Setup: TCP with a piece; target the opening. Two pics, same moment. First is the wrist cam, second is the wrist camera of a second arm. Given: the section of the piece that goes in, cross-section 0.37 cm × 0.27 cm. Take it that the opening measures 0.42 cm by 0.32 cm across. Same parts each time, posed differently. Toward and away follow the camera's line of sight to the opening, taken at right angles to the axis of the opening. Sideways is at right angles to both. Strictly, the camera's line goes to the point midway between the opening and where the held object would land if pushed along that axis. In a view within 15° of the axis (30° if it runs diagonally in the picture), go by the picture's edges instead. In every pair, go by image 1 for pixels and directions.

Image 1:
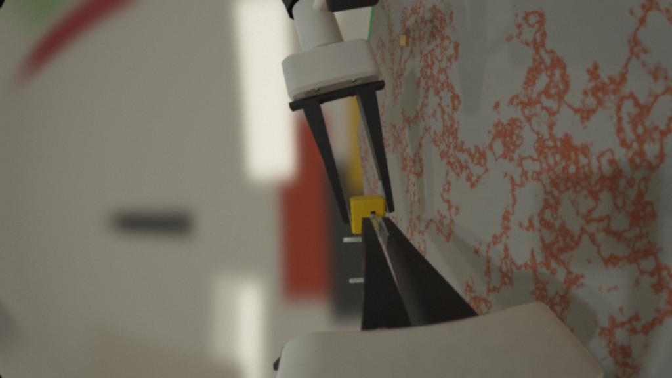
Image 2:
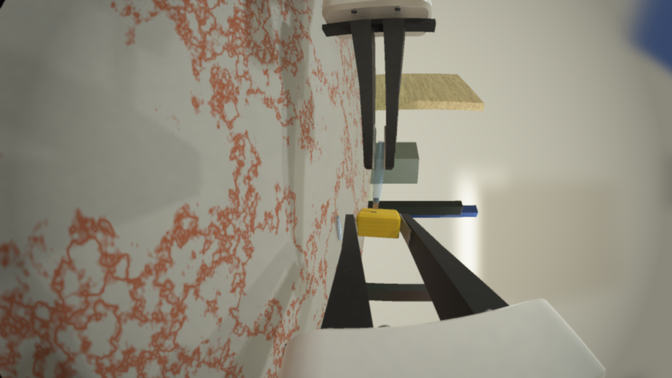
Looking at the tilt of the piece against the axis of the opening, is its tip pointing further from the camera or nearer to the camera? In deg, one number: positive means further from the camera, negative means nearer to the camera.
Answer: 5
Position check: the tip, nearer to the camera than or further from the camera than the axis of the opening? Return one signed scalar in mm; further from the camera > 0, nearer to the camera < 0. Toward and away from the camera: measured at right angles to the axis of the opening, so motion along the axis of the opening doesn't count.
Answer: 0.4
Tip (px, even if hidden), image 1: (372, 214)
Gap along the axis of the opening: 2.3 mm

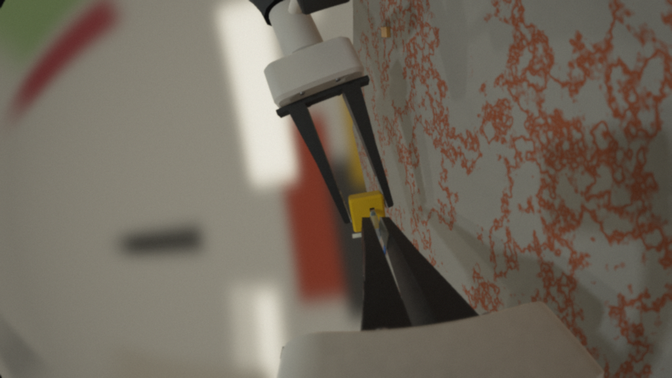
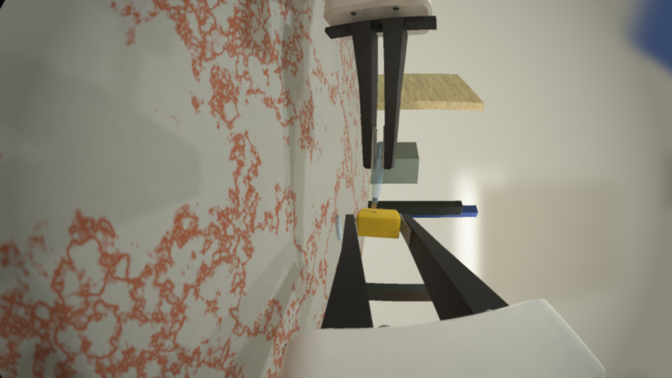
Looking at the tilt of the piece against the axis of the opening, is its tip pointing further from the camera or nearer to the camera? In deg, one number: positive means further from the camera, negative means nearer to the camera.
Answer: -1
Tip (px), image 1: (372, 210)
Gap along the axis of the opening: 2.5 mm

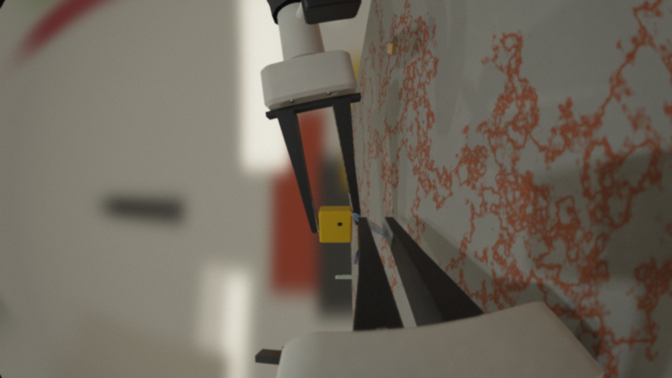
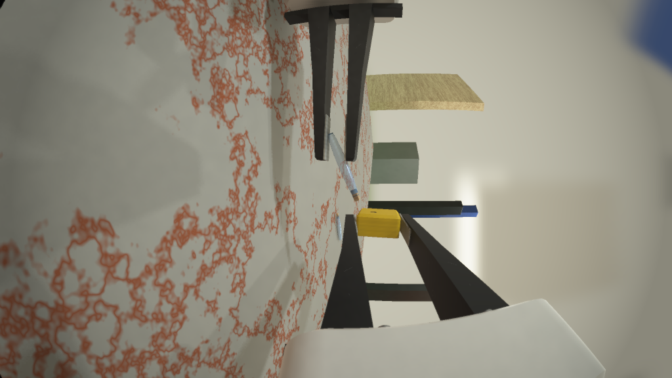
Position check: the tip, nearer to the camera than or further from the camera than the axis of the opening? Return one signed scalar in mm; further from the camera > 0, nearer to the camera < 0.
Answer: -13.1
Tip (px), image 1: (352, 213)
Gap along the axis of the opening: 9.4 mm

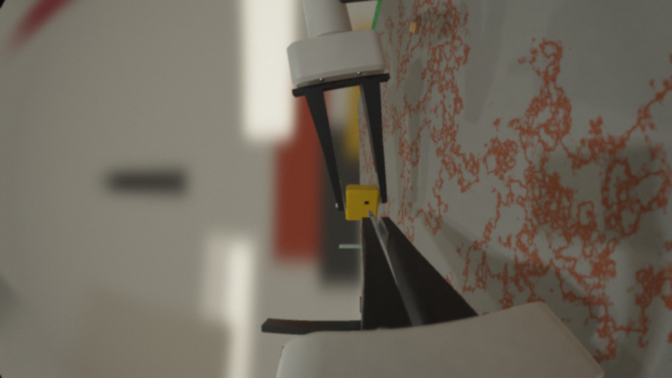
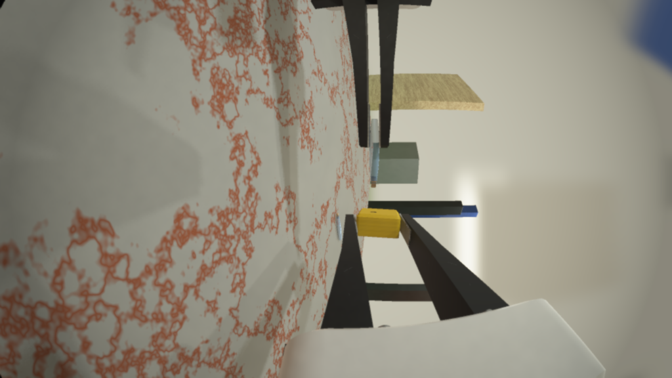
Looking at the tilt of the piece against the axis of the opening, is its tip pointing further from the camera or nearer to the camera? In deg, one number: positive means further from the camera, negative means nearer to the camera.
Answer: 7
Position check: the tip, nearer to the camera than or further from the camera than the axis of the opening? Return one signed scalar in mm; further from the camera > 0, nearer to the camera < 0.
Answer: 0.5
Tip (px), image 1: (369, 212)
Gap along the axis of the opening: 18.2 mm
